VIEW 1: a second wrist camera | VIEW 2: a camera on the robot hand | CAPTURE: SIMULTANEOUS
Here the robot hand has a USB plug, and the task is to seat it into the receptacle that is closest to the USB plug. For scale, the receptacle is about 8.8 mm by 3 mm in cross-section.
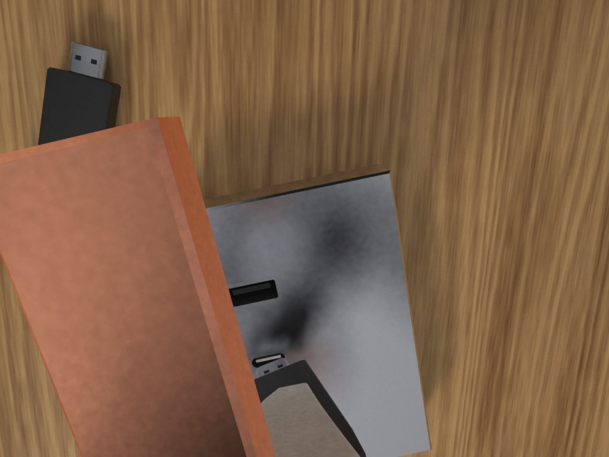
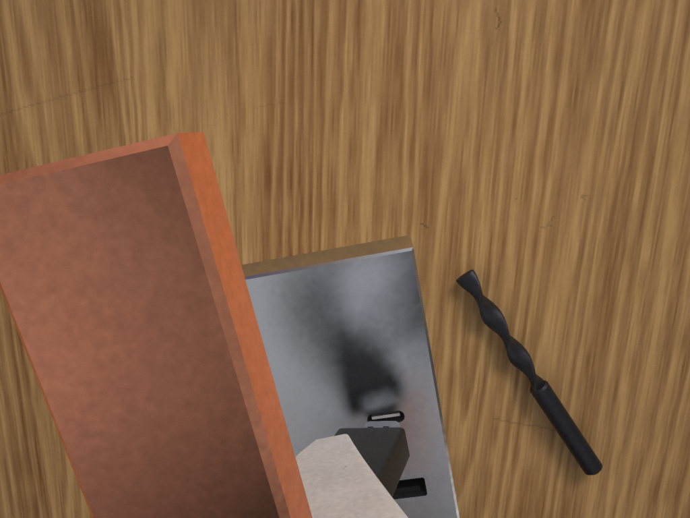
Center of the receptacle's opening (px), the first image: (268, 360)
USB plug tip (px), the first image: (270, 366)
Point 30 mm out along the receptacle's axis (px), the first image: (267, 439)
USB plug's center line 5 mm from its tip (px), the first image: (276, 376)
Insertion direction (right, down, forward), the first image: [-0.07, -0.24, 0.97]
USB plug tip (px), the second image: (383, 425)
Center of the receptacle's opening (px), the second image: (385, 418)
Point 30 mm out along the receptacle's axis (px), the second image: (386, 508)
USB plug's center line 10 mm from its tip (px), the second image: (369, 449)
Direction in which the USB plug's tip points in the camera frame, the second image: [0.35, -0.20, 0.92]
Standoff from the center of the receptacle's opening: 3.0 mm
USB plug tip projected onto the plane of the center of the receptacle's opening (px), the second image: (383, 418)
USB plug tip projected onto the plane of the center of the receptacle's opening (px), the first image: (270, 359)
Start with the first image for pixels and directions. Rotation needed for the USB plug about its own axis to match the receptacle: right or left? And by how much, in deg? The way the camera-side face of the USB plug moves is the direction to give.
Right, 2°
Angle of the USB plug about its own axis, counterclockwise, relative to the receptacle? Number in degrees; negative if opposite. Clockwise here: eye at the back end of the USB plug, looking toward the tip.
2
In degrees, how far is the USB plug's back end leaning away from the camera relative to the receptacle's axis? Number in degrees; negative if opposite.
1
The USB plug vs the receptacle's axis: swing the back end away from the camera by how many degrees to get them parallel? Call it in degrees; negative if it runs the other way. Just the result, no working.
-1
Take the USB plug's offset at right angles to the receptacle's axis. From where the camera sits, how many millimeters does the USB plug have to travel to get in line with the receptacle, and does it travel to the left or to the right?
0.6 mm, to the left
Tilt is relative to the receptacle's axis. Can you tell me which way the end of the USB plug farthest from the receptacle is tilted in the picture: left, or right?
Right
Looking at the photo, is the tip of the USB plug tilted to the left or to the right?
To the left.
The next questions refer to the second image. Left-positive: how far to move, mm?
-0.7 mm
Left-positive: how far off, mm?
0.7 mm
